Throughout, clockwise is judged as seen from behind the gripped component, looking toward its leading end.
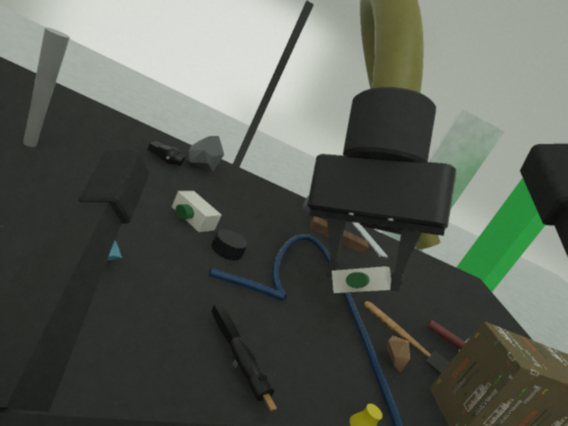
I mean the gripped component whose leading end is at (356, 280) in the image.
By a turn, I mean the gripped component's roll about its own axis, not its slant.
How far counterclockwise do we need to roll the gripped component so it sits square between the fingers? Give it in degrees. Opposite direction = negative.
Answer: +16

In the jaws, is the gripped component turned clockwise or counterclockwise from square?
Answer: clockwise
